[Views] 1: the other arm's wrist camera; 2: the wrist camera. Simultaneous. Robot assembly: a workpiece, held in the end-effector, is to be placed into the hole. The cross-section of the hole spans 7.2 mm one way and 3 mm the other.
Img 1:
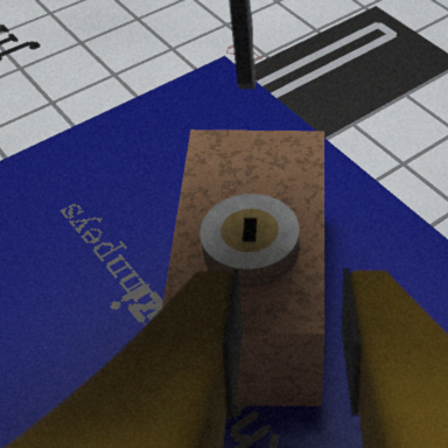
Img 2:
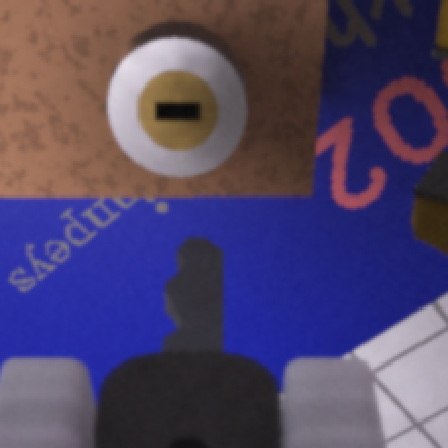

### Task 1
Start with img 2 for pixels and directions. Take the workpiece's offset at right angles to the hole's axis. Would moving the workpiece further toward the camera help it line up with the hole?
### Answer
No
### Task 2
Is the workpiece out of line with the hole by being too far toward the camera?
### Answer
Yes
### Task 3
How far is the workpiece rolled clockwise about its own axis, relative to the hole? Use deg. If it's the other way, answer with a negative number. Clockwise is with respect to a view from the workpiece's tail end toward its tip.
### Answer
0
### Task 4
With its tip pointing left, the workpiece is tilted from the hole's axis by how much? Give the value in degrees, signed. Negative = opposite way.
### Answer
0
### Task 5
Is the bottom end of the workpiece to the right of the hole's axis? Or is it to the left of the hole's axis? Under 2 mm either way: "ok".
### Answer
right
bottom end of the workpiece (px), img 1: (247, 85)
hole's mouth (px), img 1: (249, 229)
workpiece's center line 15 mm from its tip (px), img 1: (240, 7)
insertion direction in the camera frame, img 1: [0.00, 0.61, 0.80]
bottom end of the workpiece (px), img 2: (196, 246)
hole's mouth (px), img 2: (177, 111)
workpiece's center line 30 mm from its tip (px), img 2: (189, 414)
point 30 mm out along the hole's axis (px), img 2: (170, 211)
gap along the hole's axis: 0.0423 m
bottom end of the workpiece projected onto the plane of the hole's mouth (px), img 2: (201, 96)
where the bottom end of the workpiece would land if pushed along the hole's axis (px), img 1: (259, 243)
